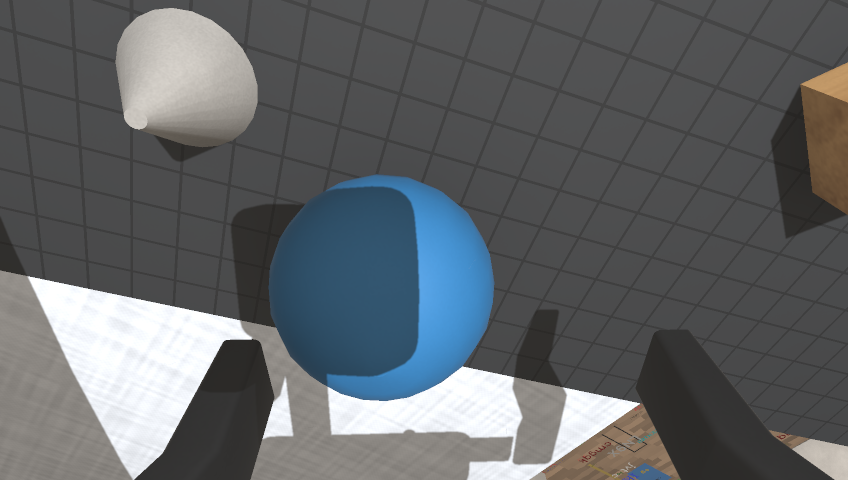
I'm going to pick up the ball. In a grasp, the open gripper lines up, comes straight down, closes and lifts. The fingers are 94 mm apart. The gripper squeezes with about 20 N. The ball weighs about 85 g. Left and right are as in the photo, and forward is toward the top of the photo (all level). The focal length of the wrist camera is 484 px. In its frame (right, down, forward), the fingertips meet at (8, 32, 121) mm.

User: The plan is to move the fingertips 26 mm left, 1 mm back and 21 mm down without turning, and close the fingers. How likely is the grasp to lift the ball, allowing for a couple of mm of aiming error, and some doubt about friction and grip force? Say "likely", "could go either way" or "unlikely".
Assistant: likely

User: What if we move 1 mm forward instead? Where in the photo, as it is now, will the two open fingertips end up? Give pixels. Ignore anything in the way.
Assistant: (267, 368) and (644, 359)

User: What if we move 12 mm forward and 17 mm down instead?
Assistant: (275, 291) and (629, 284)

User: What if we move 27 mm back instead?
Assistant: (284, 438) and (620, 429)

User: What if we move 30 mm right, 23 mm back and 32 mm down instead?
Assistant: (395, 343) and (676, 337)
